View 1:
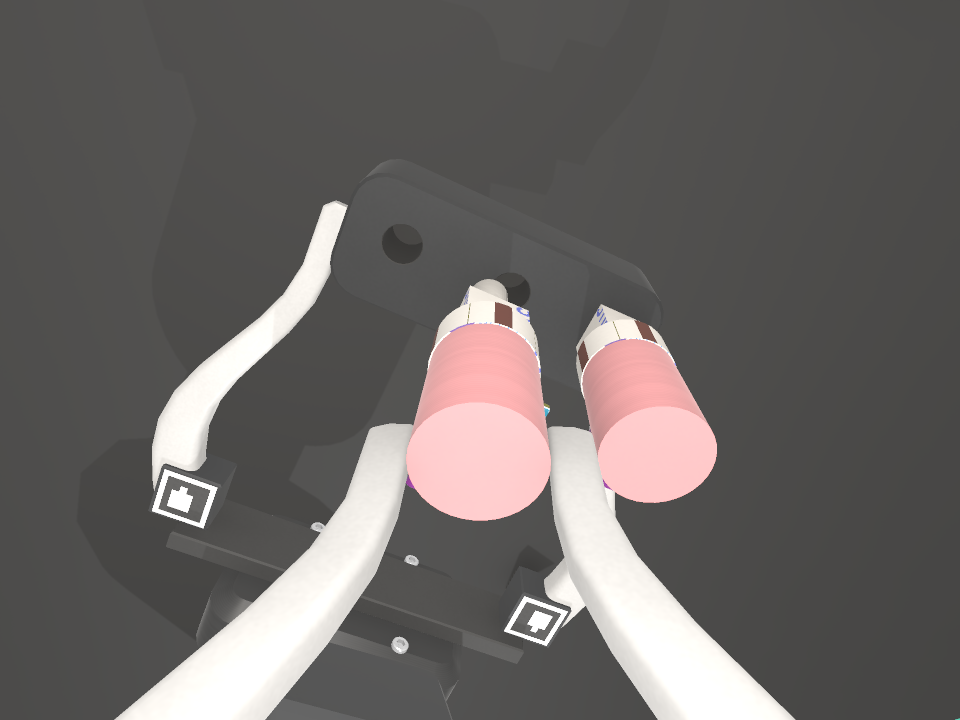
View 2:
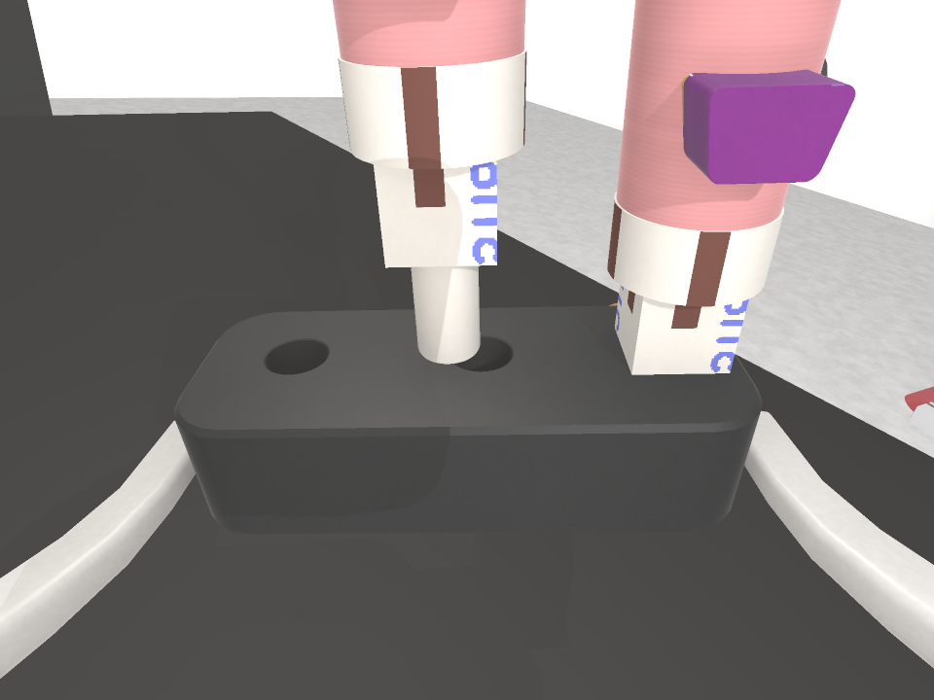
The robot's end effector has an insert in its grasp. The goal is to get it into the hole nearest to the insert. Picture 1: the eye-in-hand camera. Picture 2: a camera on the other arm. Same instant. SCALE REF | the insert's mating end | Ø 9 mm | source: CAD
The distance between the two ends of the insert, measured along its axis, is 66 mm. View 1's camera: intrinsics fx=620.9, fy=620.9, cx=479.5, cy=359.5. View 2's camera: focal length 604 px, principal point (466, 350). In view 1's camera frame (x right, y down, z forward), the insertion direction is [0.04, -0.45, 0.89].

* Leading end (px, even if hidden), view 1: (488, 296)
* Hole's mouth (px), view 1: (510, 291)
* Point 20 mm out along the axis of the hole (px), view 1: (511, 325)
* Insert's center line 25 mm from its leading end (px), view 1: (486, 341)
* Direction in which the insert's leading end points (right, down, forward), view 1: [0.04, -0.45, 0.89]
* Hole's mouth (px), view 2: (481, 352)
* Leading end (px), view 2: (449, 347)
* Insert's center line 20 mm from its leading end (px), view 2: (441, 215)
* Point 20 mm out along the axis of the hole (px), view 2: (478, 227)
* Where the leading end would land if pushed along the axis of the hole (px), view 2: (450, 361)
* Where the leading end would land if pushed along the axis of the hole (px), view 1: (489, 292)

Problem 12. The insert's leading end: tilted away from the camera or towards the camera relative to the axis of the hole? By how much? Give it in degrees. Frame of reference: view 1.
0°

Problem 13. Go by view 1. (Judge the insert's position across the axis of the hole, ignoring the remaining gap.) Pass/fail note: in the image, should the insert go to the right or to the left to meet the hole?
To the right

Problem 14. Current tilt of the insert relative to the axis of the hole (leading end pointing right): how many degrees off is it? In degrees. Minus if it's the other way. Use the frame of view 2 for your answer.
0

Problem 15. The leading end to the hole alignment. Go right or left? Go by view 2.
Right

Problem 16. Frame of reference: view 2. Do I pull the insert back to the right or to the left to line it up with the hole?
right
